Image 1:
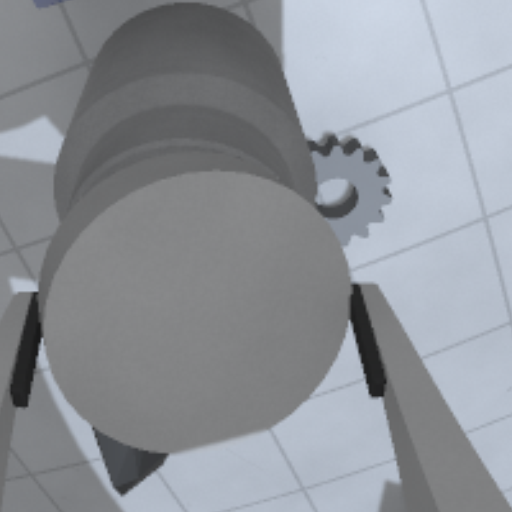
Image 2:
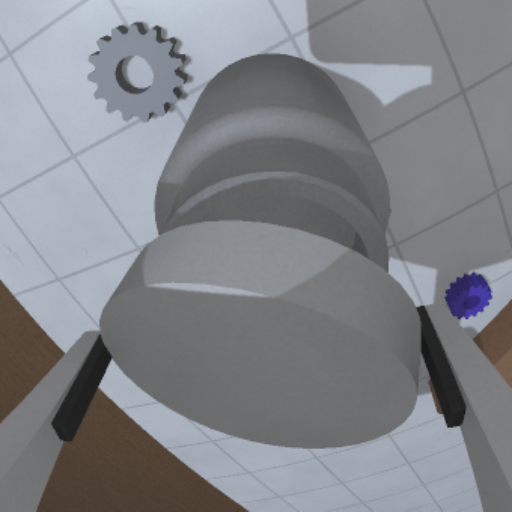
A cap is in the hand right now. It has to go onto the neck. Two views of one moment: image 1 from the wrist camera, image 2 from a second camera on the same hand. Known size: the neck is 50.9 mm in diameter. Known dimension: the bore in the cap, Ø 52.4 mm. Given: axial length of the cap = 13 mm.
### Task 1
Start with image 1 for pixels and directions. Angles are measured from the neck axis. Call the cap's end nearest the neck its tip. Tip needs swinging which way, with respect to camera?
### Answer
Toward the camera.
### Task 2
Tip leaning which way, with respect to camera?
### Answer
Away from the camera.
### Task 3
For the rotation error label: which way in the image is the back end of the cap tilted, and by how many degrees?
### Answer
Right, 14°
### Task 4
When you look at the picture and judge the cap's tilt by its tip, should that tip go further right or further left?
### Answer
The tip should go further right.
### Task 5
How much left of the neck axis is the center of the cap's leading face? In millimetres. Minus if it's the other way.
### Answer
-0.5
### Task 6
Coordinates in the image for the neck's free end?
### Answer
x=184, y=253
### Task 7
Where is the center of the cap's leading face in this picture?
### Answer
x=186, y=293
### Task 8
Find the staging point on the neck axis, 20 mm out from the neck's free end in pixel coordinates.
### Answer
x=183, y=309
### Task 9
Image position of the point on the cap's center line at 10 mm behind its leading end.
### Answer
x=200, y=316
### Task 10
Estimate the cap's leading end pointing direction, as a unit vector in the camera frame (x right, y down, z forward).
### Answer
[-0.33, -0.12, 0.94]
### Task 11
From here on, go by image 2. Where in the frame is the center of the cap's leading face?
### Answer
x=268, y=328
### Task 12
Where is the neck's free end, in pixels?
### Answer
x=272, y=279
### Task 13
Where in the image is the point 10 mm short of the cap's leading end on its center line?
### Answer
x=253, y=372
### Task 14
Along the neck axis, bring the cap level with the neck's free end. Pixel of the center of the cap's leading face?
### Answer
x=269, y=280
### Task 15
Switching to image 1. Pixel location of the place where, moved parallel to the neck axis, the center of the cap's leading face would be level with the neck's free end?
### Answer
x=186, y=252
